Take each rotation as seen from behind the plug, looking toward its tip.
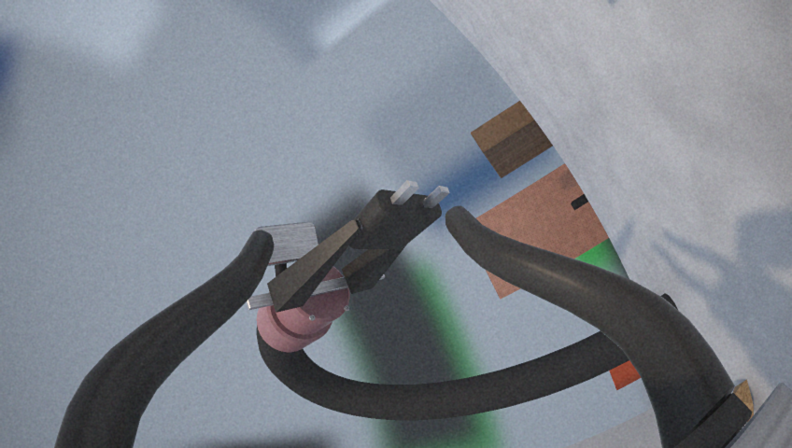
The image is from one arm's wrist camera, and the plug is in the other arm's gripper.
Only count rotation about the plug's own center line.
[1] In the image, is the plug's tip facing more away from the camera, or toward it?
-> toward
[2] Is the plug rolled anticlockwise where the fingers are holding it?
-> yes
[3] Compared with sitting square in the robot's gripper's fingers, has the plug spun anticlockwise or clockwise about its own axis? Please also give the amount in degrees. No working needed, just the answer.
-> 9° anticlockwise
